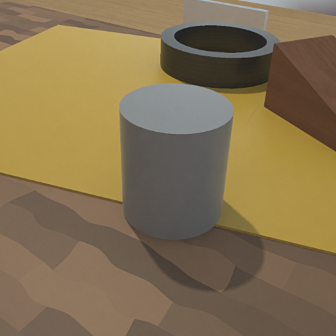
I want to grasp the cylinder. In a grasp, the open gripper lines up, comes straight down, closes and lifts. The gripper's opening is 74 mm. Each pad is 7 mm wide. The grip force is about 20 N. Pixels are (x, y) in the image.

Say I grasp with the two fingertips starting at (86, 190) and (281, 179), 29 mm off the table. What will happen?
It slips out as the fingers close.
